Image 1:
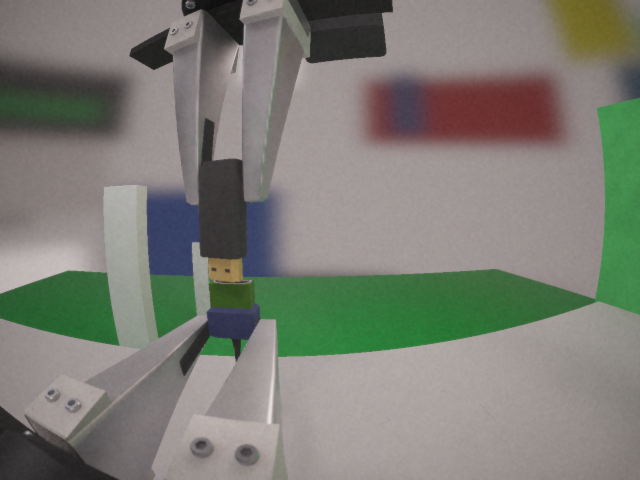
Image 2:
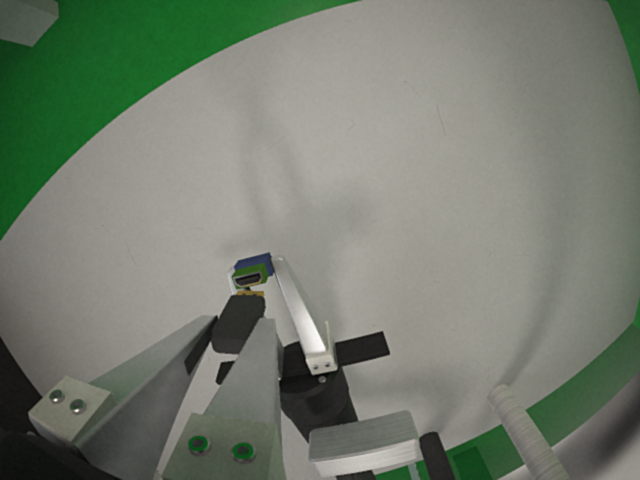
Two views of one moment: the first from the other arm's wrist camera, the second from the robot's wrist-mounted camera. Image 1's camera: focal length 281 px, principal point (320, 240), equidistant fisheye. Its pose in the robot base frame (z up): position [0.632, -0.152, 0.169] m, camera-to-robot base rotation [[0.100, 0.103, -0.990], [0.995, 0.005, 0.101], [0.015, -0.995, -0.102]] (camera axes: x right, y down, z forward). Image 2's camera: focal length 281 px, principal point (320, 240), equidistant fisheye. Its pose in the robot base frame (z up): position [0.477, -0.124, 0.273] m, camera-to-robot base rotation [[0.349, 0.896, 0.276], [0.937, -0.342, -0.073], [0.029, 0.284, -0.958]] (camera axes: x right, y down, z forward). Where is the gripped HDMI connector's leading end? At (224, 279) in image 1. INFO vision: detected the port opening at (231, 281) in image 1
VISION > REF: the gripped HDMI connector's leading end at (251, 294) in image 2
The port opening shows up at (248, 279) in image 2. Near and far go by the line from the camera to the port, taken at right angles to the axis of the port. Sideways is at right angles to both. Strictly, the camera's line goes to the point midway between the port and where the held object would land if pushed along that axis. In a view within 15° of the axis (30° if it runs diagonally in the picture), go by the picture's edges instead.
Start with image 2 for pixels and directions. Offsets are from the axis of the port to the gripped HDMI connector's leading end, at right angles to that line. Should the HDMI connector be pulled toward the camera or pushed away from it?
pulled

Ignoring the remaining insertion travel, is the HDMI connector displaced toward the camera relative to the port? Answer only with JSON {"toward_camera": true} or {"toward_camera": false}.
{"toward_camera": false}

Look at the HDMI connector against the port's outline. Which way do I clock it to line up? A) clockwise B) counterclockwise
B

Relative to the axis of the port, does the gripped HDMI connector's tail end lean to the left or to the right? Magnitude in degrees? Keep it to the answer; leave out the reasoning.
1 deg right
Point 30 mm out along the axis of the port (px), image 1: (228, 207)
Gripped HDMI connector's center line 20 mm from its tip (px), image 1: (222, 227)
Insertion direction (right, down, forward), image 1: [0.00, 1.00, 0.10]
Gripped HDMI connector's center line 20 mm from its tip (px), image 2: (243, 314)
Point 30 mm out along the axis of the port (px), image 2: (233, 308)
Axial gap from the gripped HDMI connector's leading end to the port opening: 2.5 mm
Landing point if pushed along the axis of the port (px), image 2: (252, 292)
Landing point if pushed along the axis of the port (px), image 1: (224, 286)

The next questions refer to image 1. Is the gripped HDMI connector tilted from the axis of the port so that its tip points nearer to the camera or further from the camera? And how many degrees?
1 deg further
